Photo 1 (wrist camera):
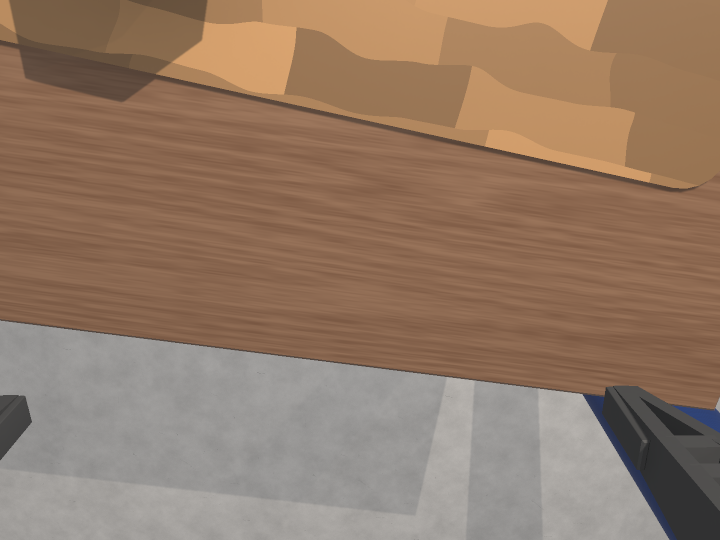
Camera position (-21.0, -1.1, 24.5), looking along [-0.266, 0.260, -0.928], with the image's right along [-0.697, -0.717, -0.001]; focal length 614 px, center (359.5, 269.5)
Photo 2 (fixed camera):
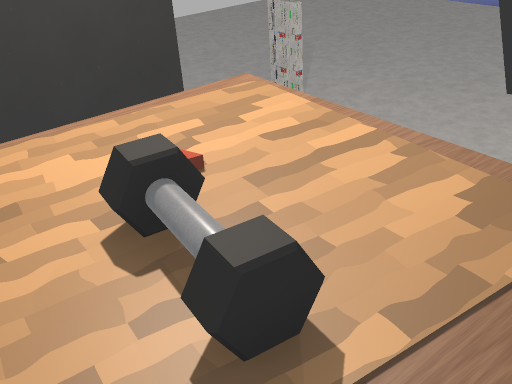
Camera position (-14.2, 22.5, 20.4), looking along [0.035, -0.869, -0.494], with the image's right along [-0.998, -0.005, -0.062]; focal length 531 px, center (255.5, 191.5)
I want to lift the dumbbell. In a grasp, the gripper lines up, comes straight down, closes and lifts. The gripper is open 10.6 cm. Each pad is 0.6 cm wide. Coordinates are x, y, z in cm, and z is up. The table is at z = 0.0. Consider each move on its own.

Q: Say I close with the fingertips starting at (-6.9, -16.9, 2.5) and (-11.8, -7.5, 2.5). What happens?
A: The fingers miss it, and close on air.

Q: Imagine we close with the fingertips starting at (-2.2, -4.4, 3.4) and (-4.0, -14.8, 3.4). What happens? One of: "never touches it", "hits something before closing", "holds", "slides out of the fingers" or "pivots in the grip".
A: slides out of the fingers
